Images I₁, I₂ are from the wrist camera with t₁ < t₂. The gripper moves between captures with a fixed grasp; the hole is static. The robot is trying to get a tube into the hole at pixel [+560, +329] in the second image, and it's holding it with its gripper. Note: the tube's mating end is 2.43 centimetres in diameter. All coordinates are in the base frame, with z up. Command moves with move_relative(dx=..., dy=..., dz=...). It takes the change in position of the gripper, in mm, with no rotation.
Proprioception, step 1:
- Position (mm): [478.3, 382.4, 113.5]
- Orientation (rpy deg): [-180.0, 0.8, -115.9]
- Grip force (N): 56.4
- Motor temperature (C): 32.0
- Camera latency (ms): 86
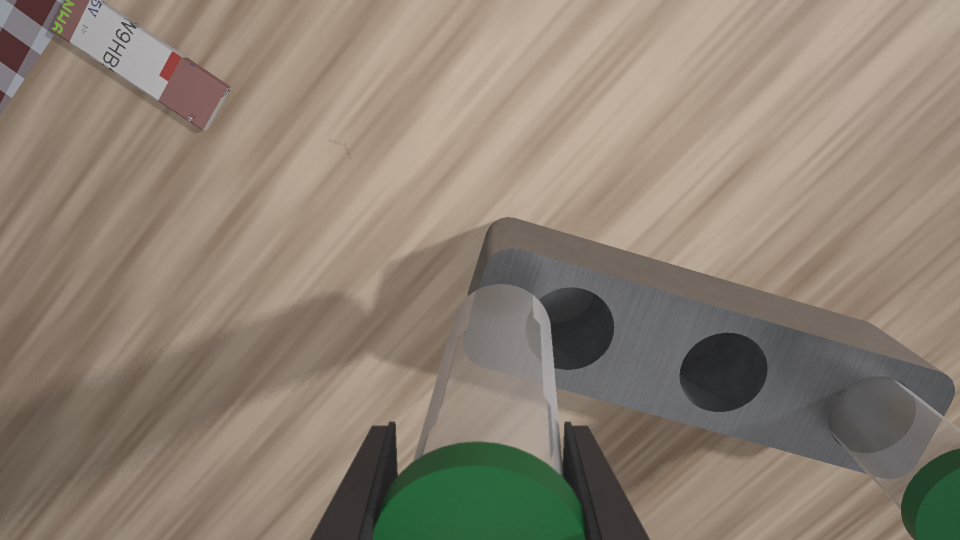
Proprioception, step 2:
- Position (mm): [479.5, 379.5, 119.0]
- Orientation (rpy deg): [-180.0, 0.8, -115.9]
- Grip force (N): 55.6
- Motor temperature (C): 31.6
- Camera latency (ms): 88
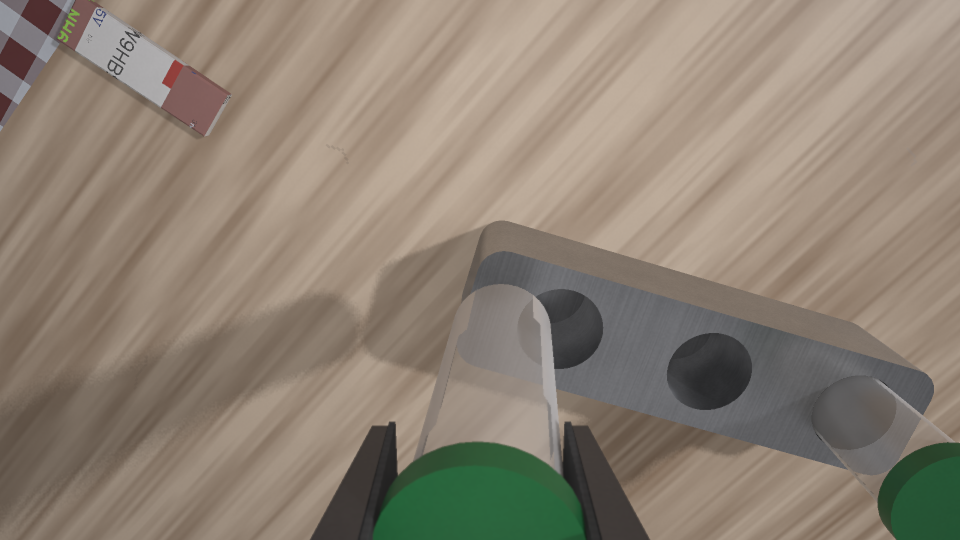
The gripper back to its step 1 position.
move_relative(dx=-1.2, dy=2.9, dz=-5.5)
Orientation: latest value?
[-180.0, 0.8, -115.9]
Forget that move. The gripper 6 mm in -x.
move_relative(dx=-6.0, dy=0.0, dz=0.0)
